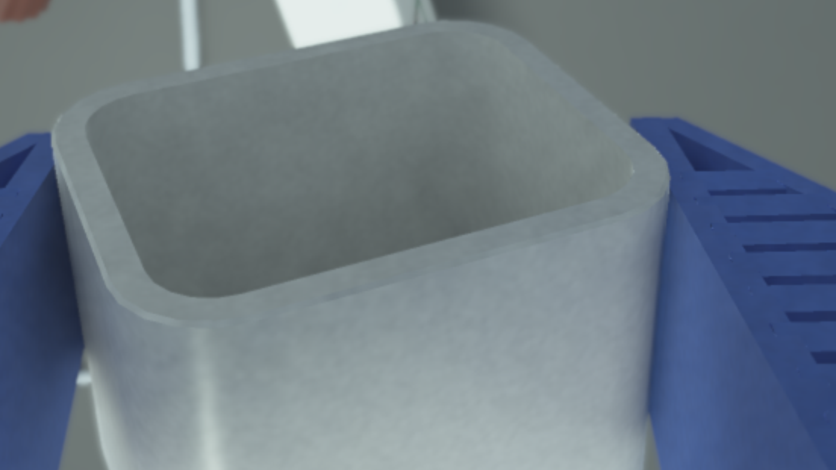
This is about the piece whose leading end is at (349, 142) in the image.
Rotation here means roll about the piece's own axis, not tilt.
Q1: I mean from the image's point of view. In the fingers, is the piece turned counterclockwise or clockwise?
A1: counterclockwise

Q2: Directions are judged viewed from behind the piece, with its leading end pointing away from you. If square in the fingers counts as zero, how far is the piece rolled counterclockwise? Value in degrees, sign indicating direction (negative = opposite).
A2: -22

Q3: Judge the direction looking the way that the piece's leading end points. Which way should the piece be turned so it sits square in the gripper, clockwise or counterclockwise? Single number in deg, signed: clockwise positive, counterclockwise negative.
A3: -22

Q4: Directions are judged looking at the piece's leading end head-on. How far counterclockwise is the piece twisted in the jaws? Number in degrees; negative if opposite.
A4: 22
